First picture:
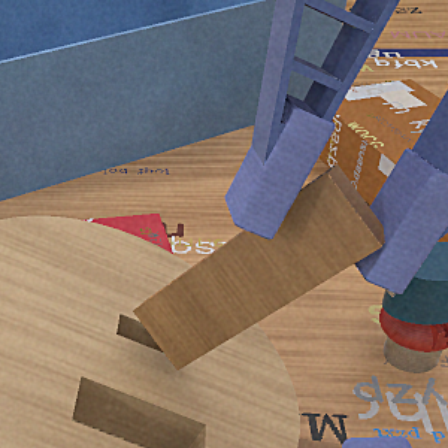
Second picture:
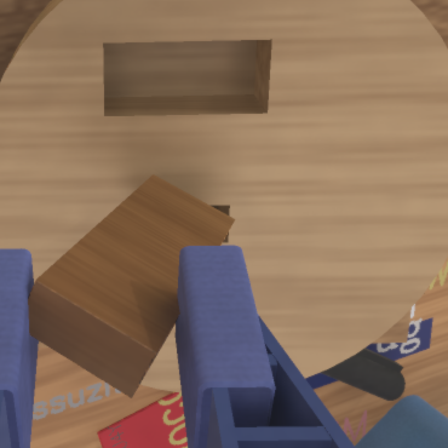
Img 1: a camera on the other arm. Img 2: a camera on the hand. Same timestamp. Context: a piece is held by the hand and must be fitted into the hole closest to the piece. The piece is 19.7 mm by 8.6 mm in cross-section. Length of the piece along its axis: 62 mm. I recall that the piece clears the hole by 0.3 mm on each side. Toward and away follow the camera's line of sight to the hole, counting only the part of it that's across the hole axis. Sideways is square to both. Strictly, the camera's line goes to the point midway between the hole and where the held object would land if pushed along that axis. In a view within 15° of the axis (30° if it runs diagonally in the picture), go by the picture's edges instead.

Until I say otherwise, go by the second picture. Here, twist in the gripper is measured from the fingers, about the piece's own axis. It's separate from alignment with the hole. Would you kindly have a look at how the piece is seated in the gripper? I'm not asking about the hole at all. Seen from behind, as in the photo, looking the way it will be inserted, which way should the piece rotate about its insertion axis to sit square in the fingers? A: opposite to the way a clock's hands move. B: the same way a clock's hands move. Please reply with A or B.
A
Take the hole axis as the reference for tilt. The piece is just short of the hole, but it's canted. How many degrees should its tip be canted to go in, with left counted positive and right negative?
+17°
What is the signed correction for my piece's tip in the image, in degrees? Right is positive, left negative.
-17°
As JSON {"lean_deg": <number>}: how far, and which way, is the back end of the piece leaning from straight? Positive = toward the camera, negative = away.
{"lean_deg": 11}
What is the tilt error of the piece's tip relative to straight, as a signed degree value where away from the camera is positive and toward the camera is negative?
+11°
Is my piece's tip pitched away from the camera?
Yes.
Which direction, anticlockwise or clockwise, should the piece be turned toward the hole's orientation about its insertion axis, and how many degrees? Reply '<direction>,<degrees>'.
anticlockwise,24
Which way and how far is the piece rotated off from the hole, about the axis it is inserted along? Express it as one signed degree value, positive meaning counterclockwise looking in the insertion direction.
-24°
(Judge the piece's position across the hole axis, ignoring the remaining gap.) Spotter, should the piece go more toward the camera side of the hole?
No
